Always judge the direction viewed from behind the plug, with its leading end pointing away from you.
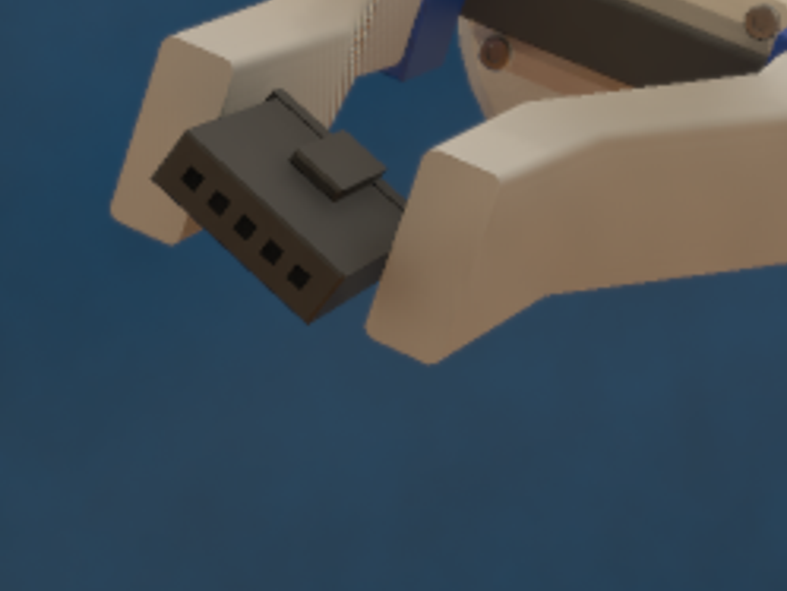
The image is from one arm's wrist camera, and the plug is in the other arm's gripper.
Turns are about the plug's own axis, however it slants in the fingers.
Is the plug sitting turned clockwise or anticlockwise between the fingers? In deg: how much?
anticlockwise, 18.9 degrees
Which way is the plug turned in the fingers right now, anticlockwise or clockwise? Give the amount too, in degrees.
anticlockwise, 18.9 degrees
